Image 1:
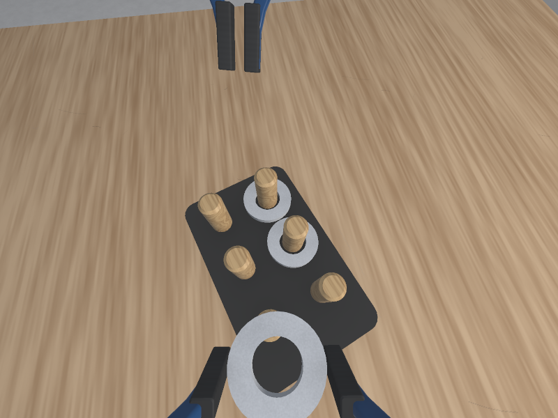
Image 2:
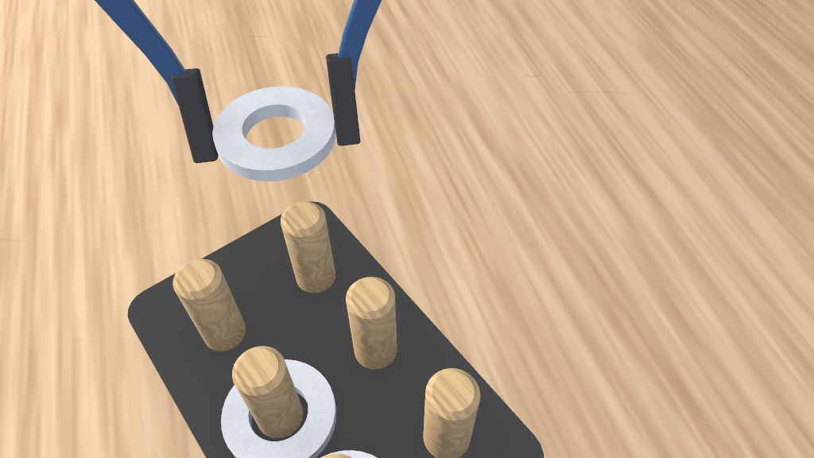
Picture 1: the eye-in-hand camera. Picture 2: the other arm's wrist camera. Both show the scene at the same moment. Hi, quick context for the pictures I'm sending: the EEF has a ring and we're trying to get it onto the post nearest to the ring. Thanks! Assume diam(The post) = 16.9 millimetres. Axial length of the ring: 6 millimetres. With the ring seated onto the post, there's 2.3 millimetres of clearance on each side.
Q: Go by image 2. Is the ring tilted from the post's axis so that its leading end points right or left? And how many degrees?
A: 0°

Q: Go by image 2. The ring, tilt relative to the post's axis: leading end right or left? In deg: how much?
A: 0°

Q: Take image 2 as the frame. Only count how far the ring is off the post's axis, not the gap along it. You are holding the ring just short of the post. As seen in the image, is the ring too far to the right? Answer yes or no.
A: No

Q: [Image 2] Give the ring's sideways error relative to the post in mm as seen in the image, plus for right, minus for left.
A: -2.6 mm

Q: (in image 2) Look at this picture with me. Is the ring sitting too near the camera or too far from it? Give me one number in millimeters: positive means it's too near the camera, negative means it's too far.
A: -13.3 mm

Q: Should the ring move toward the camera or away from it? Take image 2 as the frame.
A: toward
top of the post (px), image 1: (269, 325)
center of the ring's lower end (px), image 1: (277, 362)
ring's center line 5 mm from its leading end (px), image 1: (277, 365)
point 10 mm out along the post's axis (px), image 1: (269, 326)
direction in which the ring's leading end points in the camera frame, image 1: [-0.01, 0.38, 0.92]
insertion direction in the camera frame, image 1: [-0.01, 0.38, 0.92]
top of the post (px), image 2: (302, 215)
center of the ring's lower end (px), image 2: (276, 137)
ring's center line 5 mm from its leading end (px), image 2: (274, 127)
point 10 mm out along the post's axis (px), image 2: (298, 198)
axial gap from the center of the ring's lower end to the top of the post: 28.4 mm
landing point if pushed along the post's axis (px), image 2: (289, 191)
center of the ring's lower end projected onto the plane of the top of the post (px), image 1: (277, 351)

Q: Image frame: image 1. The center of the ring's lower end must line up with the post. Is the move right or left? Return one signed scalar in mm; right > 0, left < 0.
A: -4.3

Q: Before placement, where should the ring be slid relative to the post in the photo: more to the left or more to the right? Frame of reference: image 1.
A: It should be slid more to the left.
